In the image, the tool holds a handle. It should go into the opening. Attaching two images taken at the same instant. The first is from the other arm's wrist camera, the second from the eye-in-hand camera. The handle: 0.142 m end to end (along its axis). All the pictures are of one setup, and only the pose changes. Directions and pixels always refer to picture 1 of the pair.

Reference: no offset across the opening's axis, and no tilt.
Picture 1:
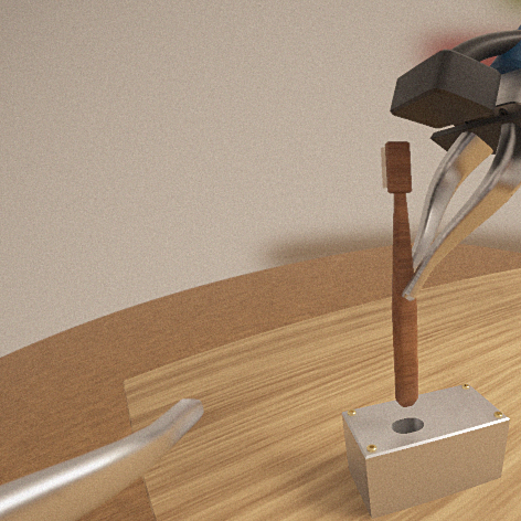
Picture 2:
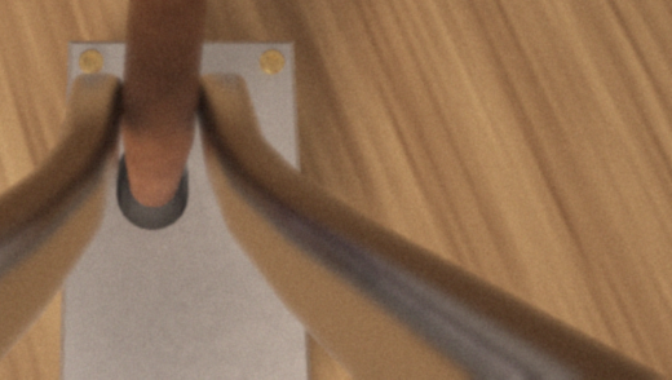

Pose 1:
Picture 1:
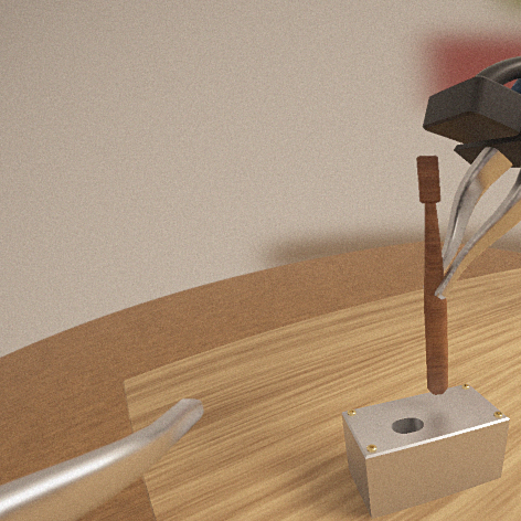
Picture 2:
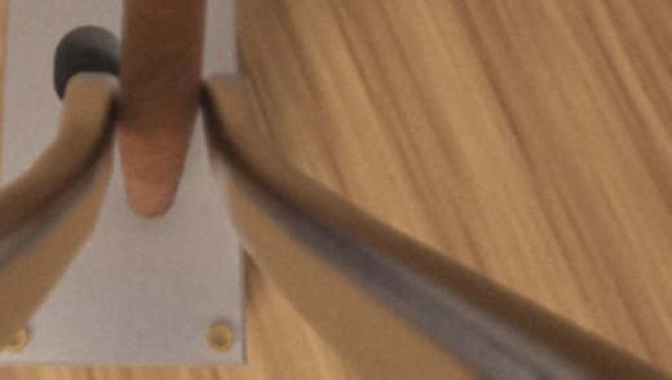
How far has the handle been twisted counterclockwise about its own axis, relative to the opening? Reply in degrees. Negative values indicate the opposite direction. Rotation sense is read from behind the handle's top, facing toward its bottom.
-19

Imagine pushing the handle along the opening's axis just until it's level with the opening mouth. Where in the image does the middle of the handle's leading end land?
(437, 404)
